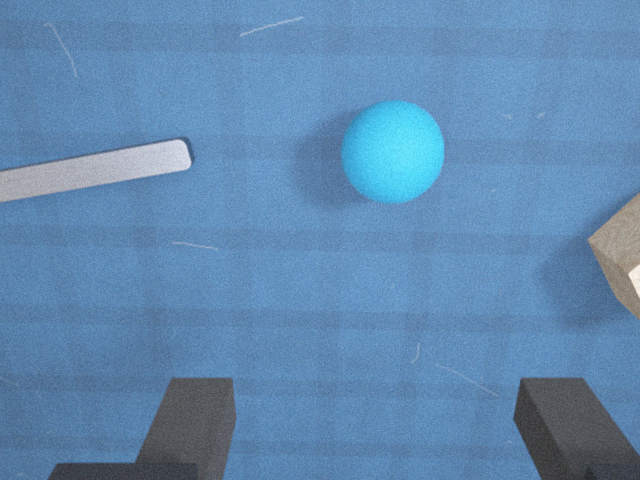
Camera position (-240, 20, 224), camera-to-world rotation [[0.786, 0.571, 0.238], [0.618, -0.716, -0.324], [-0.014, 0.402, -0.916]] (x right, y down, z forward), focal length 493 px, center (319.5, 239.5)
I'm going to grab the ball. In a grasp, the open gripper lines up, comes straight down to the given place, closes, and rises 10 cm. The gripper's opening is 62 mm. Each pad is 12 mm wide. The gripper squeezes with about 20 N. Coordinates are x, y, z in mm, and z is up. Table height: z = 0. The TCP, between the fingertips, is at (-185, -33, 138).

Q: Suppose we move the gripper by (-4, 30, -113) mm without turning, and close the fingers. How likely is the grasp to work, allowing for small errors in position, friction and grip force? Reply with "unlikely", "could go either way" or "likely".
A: likely

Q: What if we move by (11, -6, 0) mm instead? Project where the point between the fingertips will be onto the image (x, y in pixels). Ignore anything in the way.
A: (395, 436)

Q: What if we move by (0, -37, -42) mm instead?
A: (289, 376)

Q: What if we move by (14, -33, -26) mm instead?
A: (329, 426)

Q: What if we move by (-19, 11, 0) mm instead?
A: (338, 318)

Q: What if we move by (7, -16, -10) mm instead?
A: (350, 421)

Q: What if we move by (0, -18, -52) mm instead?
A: (325, 321)

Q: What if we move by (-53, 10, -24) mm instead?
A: (223, 188)
